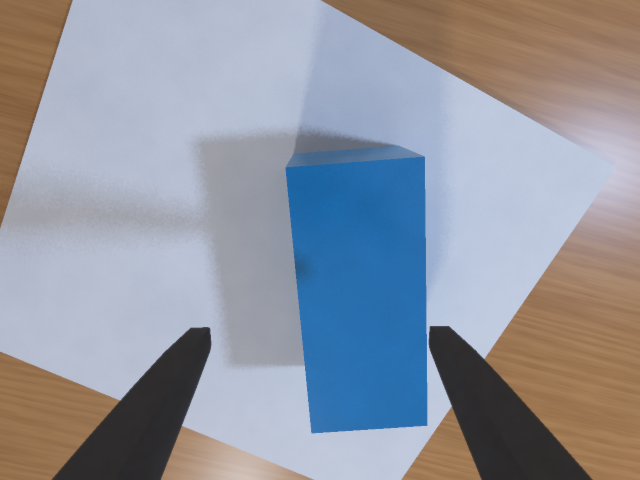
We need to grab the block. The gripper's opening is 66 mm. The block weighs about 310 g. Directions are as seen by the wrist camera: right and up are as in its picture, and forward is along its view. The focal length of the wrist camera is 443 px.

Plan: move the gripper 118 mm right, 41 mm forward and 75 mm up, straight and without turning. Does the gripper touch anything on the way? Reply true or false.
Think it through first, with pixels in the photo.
Path of the gripper's tip: [319, 335] to [617, 123]
Height above the table: 102 mm to 42 mm
Nothing is in the way.
Answer: false
